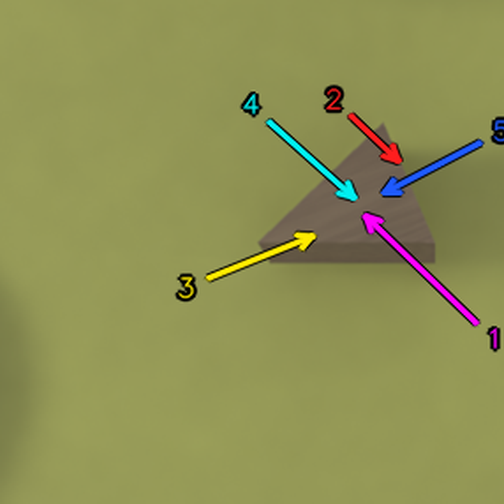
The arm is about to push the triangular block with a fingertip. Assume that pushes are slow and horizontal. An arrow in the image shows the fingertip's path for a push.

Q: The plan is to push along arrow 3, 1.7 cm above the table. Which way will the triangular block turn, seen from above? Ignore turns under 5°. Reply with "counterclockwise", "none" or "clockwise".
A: none
